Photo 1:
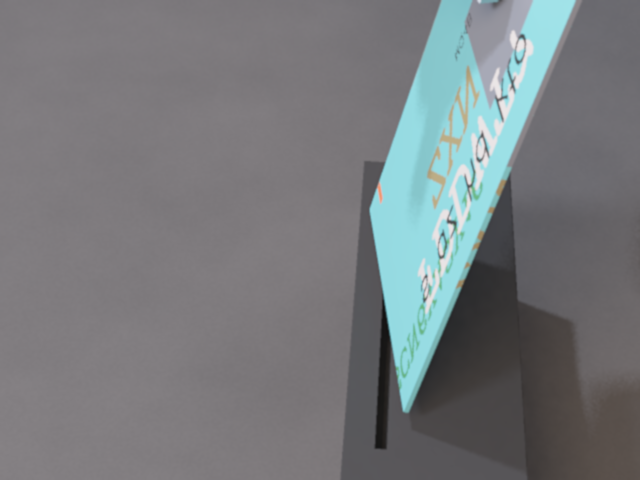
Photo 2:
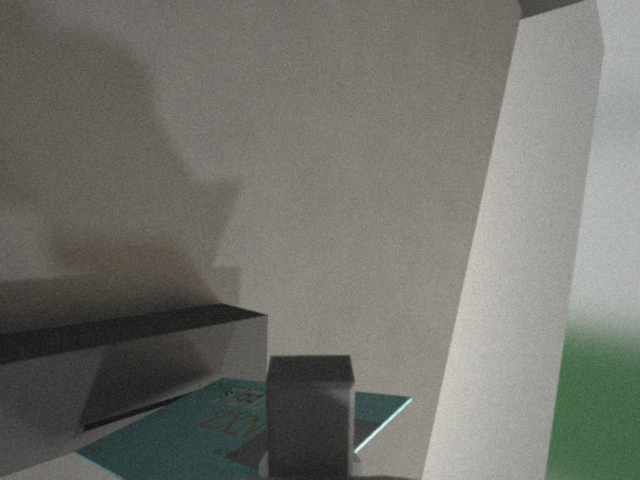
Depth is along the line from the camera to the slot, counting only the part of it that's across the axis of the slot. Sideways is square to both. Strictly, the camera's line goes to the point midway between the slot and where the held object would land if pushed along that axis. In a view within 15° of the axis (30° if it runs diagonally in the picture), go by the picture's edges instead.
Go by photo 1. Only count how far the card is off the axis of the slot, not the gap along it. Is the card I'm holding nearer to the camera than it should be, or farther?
It's farther than it should be.
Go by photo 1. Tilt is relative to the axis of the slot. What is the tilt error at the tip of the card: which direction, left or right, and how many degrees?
Left, 12°
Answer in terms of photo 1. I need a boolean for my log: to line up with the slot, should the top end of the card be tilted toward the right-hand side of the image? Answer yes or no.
no
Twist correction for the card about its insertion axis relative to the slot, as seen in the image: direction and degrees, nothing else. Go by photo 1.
clockwise 9°
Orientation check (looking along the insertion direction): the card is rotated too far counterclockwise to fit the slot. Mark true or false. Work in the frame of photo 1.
True
